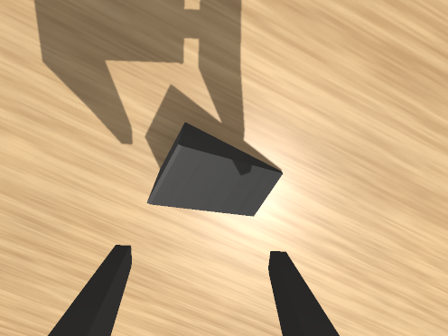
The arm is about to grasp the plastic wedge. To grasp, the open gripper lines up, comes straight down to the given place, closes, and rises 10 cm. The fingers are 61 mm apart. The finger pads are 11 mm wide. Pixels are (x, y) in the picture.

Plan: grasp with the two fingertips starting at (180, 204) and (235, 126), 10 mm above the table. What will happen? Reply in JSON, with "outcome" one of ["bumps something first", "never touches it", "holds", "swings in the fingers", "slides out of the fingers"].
{"outcome": "holds"}
